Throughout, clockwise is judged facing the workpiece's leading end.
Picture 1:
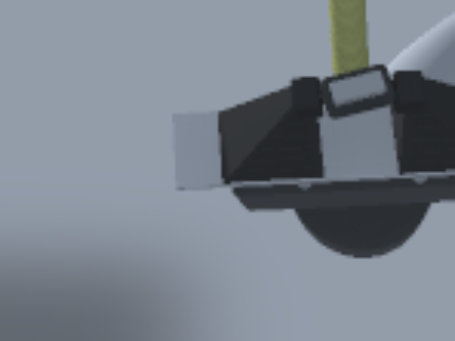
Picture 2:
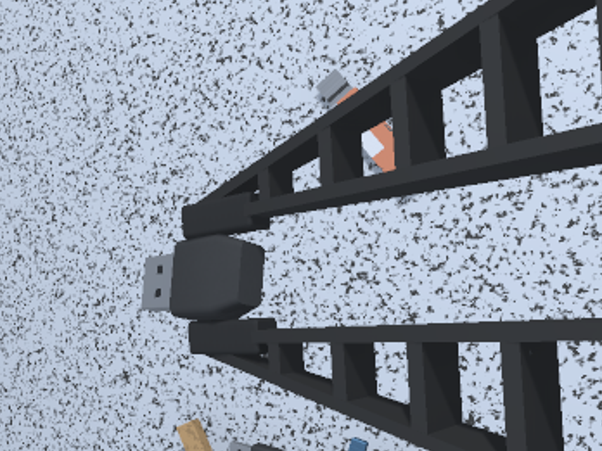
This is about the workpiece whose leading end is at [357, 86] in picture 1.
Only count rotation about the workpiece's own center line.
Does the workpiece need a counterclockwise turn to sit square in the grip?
No
